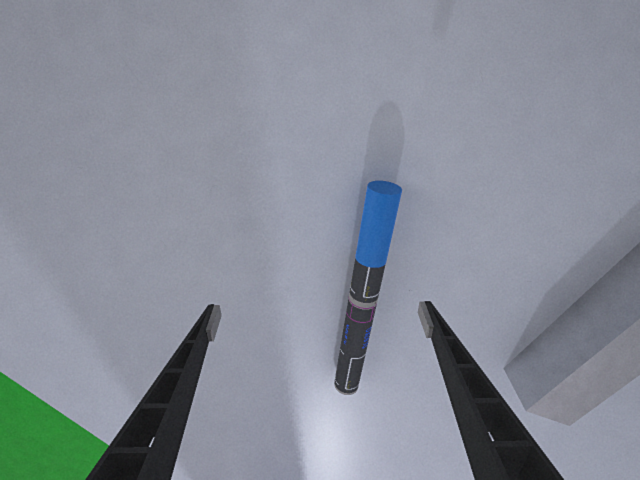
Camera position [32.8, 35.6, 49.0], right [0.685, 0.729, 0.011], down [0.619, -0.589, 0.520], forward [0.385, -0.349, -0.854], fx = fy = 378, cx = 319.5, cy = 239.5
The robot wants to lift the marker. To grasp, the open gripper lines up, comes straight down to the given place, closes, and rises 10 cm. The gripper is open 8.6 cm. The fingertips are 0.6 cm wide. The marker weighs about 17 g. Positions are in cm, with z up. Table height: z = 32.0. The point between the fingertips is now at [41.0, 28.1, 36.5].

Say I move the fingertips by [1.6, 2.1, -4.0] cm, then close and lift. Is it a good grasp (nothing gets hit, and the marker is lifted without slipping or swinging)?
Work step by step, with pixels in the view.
Open fingertips: [286, 253] and [451, 250]
Their height above the table: 0.5 cm
Way in: clear.
The fingers overlap it by 1.1 cm from their tips.
Width at the pads: 1.6 cm
Once gripped, the pads press on it head-on.
Weight: about 17 g
Center of mass: [362, 302], 3.1 cm horizontally from the middle of where it's gripped
The pads can hold that.
Answer: Yes.

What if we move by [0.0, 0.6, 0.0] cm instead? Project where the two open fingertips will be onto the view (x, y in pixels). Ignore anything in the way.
[230, 302] and [429, 299]

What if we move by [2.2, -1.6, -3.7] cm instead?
[248, 302] and [402, 299]

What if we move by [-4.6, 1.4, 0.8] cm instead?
[142, 233] and [381, 229]
